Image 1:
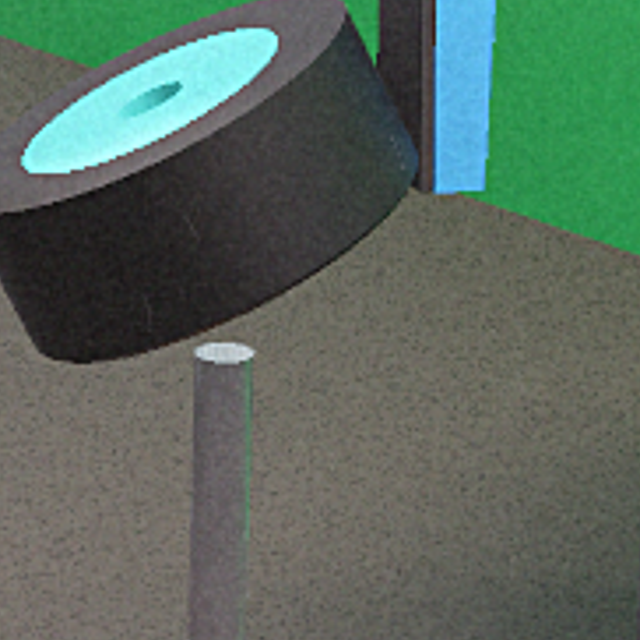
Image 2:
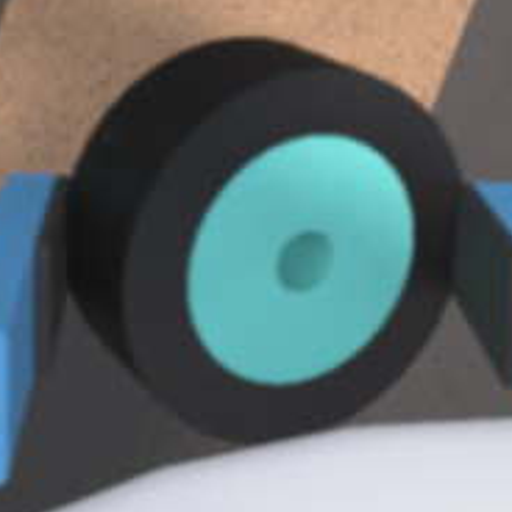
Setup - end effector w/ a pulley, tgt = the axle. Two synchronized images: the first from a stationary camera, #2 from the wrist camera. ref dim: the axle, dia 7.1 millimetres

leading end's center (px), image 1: x=228, y=251
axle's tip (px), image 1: x=224, y=352
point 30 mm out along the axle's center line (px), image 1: x=230, y=107
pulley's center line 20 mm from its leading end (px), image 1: x=152, y=104
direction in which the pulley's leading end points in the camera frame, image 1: [0.40, 0.84, 0.36]
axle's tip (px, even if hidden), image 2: x=230, y=173
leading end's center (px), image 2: x=226, y=209
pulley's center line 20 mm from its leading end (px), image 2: x=302, y=260
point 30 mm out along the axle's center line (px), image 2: x=241, y=219
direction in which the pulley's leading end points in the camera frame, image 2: [-0.42, -0.22, 0.88]
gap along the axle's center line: 11.5 mm
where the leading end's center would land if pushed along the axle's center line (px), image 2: x=223, y=192
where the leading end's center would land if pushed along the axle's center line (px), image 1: x=225, y=343

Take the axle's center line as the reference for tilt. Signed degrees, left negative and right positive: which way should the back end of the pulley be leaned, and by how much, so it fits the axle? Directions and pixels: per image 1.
+28°

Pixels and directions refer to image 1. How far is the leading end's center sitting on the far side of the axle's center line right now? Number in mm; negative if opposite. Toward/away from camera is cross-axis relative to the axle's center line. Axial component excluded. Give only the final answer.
3.1

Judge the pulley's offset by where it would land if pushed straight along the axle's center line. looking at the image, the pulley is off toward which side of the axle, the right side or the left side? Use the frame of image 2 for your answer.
the left side

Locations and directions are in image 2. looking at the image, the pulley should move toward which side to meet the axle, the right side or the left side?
the right side

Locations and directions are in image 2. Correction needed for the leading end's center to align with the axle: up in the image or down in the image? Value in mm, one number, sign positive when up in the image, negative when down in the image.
2.9

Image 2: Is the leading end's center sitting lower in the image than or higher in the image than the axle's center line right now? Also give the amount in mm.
lower, 2.9 mm

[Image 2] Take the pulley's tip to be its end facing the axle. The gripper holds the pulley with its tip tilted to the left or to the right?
The tip is tilted to the left.
